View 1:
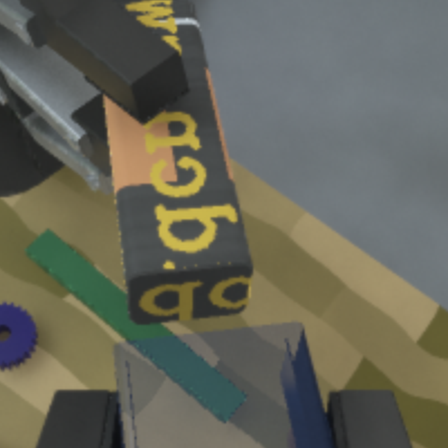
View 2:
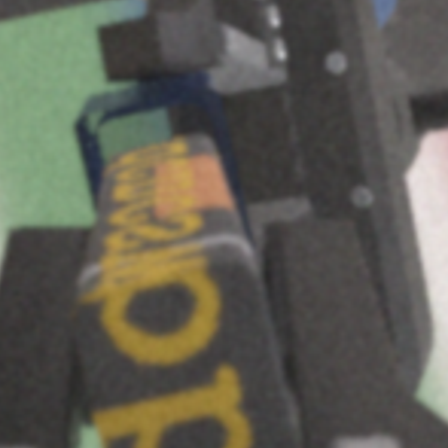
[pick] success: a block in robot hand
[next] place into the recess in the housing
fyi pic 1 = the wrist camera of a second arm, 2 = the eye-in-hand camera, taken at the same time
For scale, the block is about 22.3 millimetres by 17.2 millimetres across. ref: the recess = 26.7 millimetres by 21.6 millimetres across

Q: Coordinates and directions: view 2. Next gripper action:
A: It's lined up and straight, so push it straight in.
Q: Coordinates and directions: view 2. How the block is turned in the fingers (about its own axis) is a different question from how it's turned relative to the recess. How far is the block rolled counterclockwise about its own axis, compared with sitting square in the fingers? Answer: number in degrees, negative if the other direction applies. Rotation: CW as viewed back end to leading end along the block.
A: 11.9
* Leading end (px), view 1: x=190, y=296
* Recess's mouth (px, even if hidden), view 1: x=207, y=369
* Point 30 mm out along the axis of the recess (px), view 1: x=183, y=230
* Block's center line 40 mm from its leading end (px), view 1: x=163, y=134
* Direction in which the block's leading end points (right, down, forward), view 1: [0.16, 0.83, -0.53]
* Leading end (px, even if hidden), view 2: x=172, y=211
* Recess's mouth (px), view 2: x=164, y=188
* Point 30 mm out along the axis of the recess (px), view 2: x=166, y=231
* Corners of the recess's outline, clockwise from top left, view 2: x=84, y=126, x=209, y=97, x=243, y=248, x=121, y=277
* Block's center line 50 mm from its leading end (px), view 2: x=181, y=314
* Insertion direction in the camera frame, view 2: [-0.04, -0.10, 0.99]
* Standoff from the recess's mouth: 14 mm
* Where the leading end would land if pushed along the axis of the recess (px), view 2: x=171, y=192
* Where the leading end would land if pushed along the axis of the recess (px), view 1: x=201, y=367
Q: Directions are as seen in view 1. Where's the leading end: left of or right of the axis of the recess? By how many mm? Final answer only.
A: Left, 1 mm
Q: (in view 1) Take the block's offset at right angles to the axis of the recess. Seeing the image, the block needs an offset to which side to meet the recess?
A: The right
